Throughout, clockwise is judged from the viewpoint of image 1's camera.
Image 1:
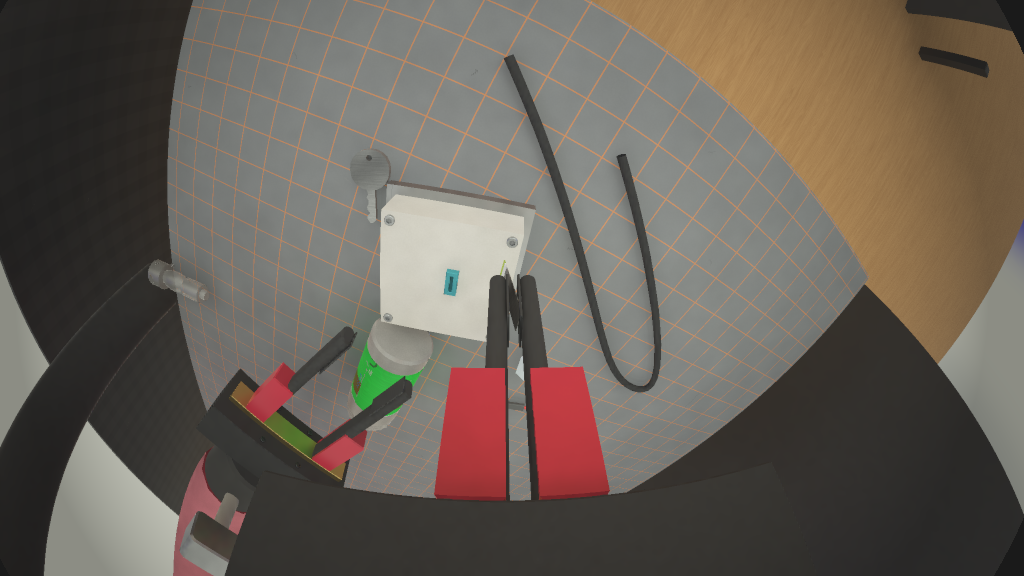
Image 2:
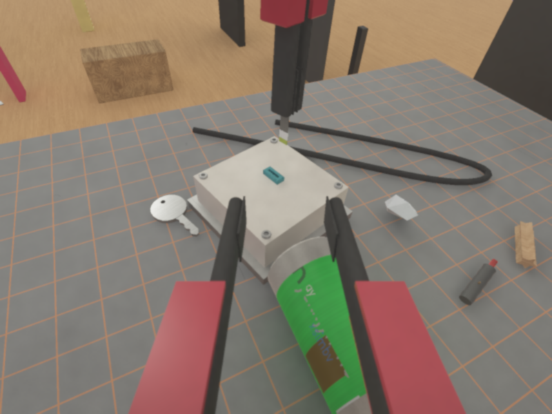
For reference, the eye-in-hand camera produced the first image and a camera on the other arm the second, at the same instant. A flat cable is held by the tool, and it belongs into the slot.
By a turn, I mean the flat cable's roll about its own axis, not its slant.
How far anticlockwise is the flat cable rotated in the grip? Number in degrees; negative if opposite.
-15
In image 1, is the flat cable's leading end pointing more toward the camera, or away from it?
Away
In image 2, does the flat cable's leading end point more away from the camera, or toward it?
Away
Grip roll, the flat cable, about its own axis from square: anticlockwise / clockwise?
Clockwise
